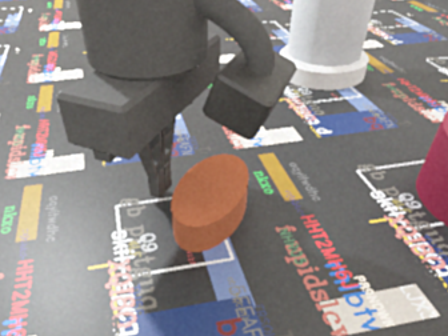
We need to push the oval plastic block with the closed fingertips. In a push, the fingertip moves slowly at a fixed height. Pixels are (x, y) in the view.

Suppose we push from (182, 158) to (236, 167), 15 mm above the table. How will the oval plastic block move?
It slides, and turns clockwise by about 30° (seen from above).
